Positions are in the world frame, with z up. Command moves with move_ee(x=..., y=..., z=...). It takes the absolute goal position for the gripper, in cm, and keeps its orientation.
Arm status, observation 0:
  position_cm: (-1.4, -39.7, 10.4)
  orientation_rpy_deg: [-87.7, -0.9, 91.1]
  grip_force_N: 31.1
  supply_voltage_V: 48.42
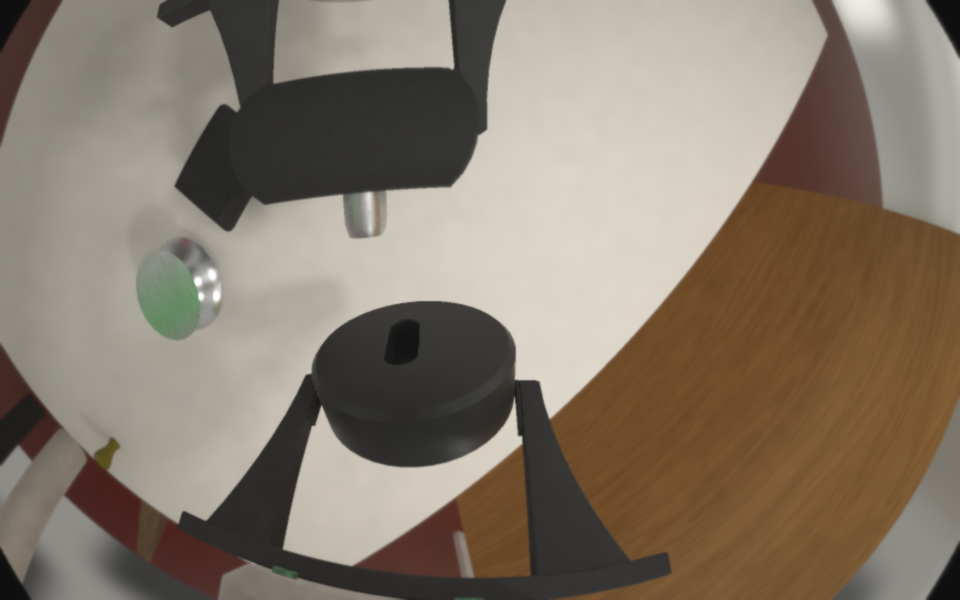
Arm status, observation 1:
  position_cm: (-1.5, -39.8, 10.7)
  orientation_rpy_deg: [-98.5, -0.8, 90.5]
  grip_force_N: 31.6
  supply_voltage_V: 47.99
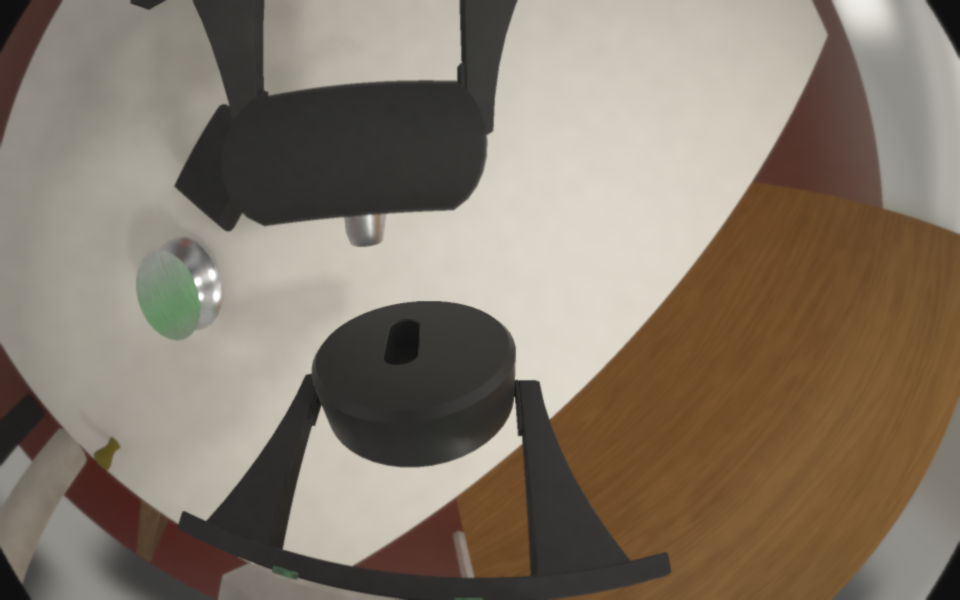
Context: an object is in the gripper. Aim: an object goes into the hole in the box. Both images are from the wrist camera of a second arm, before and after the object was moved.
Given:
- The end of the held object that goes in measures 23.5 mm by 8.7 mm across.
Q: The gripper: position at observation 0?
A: (-1.4, -39.7, 10.4)
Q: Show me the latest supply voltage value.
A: 47.99 V
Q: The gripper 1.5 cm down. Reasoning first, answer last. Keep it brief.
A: Now at (-1.5, -39.8, 10.7)
Move by (0.0, 0.0, -1.5)
x: -1.5 + 0.0 = -1.5
y: -39.8 + 0.0 = -39.8
z: 10.7 - 1.5 = 9.2
=> move_ee(x=-1.5, y=-39.8, z=9.2)
